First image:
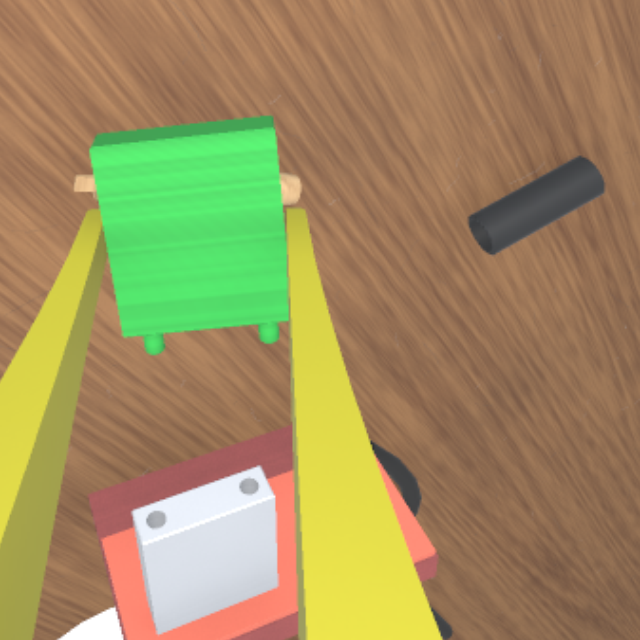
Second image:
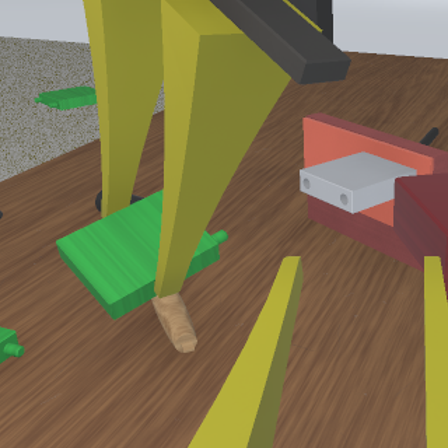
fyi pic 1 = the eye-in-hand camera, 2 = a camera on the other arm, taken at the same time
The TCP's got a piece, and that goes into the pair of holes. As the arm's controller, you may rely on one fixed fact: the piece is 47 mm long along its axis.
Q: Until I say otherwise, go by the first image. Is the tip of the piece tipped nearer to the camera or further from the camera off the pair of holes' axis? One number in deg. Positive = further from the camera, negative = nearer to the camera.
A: -11

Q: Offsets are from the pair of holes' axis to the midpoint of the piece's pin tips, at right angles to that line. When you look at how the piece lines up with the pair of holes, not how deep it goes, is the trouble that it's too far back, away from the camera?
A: No

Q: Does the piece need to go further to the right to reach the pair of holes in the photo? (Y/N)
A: N

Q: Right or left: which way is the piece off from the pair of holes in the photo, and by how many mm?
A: Right, 5 mm

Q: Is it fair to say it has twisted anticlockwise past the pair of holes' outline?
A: No

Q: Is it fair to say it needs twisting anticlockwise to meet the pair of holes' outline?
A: Yes

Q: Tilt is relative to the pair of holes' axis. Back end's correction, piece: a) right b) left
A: a

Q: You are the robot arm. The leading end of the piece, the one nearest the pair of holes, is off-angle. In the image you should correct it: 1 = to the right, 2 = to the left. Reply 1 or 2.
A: 2
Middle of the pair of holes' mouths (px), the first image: [203, 502]
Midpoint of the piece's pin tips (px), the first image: [212, 345]
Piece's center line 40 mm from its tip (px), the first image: [187, 164]
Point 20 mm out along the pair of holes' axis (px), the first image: [197, 447]
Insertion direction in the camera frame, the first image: [0.05, 0.86, 0.51]
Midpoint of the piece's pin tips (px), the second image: [206, 215]
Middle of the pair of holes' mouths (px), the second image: [324, 191]
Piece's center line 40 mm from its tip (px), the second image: [103, 269]
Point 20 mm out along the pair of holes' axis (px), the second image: [286, 203]
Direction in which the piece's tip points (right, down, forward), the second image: [0.69, -0.44, 0.57]
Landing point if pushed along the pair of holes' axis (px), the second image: [317, 181]
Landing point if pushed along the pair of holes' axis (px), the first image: [225, 507]

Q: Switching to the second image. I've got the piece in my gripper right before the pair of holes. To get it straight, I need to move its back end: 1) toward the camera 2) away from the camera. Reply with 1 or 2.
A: 1

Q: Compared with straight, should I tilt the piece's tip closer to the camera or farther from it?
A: Farther from the camera.
